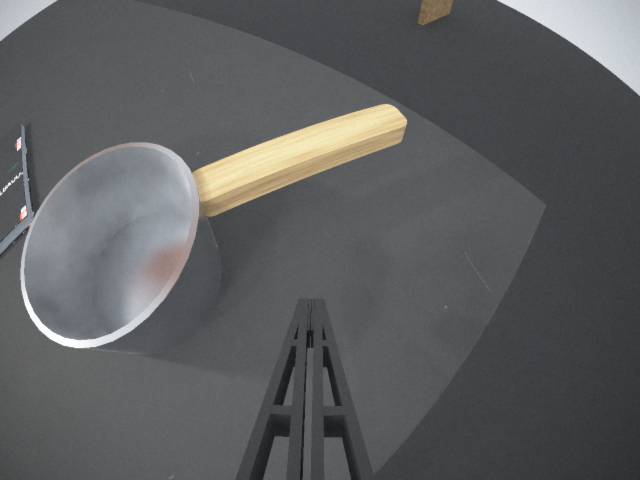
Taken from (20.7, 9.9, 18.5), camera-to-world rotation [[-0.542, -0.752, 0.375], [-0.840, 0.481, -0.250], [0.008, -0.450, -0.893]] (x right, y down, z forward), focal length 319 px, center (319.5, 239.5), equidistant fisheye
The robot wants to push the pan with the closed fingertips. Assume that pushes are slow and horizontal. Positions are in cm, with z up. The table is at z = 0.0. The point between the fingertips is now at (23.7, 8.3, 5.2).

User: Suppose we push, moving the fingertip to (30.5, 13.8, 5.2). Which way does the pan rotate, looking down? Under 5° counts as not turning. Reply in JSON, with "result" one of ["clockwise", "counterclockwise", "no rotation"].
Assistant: {"result": "no rotation"}

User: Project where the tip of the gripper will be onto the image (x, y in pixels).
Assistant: (148, 248)

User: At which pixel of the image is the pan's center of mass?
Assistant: (141, 255)

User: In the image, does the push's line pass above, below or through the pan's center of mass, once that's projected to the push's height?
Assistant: Through it
